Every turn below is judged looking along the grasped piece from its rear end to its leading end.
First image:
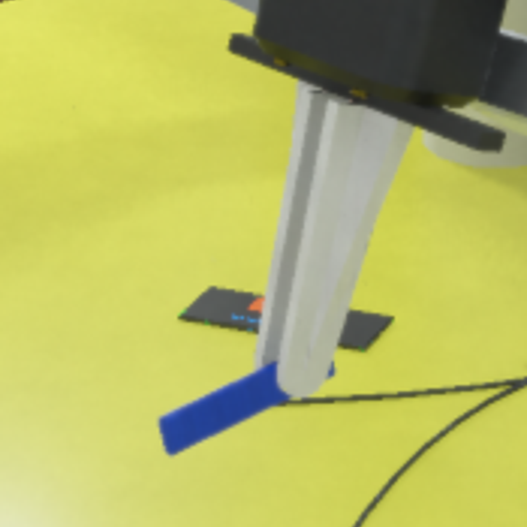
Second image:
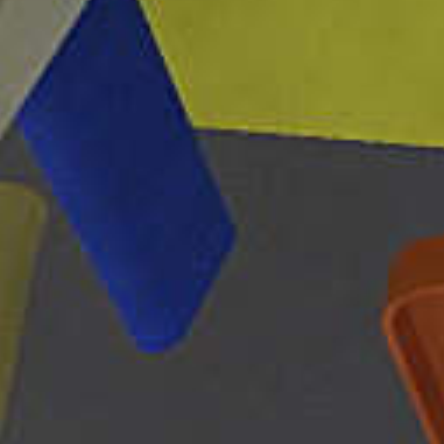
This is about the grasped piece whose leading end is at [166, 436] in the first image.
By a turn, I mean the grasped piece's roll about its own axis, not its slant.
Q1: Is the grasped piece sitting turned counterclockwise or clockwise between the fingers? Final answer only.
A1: Clockwise
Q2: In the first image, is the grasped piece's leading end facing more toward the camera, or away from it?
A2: Toward
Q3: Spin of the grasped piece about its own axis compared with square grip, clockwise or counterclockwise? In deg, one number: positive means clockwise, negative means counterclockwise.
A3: 14
